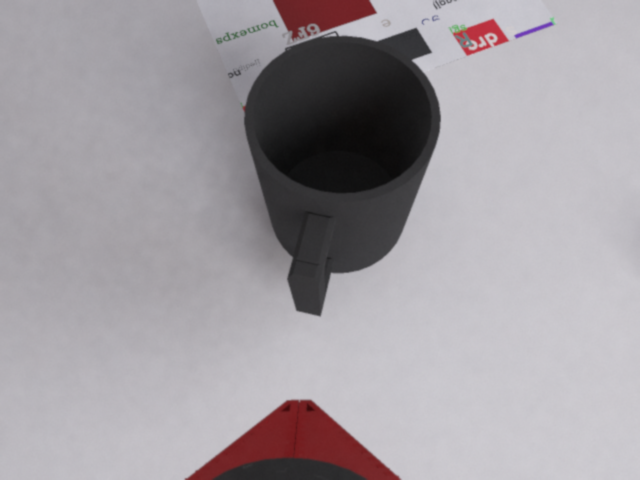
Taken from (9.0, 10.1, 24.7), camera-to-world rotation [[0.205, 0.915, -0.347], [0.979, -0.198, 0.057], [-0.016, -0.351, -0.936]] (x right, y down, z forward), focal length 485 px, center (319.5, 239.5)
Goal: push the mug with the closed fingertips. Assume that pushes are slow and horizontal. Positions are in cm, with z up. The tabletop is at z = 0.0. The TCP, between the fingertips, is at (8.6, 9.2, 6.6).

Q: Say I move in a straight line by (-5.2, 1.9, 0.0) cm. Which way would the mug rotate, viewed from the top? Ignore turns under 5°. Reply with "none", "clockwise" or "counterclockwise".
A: none

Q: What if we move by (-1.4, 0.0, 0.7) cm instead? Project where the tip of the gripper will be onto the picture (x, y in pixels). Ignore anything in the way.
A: (290, 371)

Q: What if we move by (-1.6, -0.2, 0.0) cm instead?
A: (285, 369)

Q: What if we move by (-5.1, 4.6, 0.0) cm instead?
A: (389, 255)

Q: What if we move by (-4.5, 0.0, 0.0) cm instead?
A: (277, 293)
